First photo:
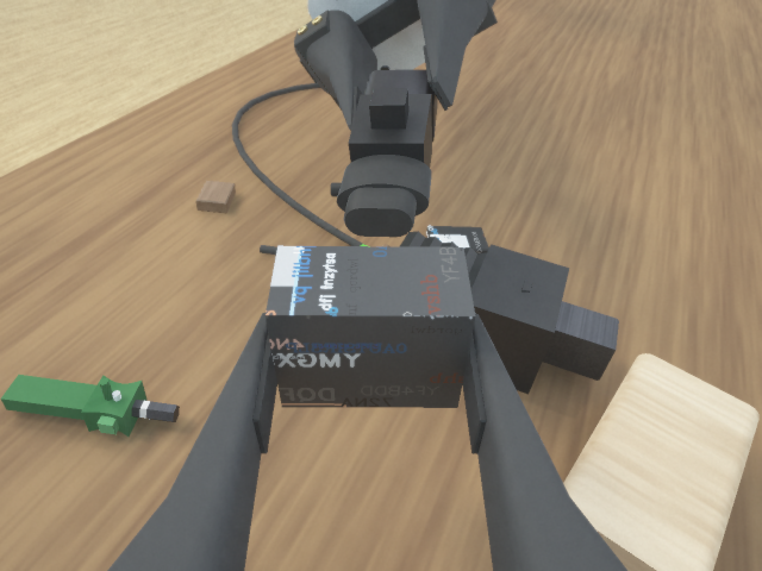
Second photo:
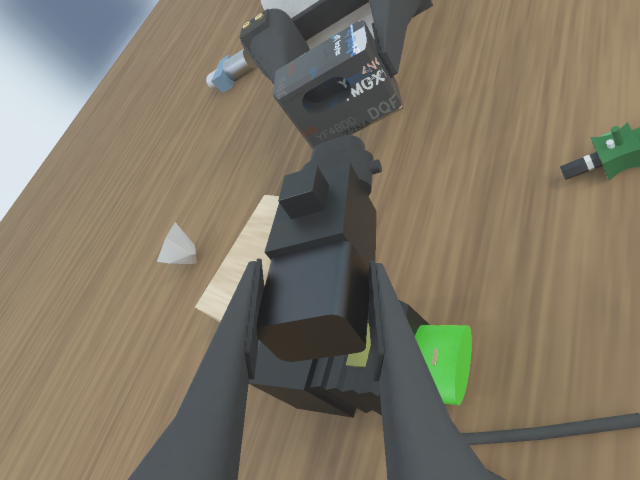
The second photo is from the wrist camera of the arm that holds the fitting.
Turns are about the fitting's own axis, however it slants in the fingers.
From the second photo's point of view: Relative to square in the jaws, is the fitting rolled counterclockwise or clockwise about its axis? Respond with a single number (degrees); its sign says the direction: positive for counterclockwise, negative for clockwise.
27
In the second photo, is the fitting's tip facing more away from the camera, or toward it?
Away
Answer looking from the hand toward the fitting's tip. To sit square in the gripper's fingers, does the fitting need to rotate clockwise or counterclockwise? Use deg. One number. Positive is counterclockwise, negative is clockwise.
-27
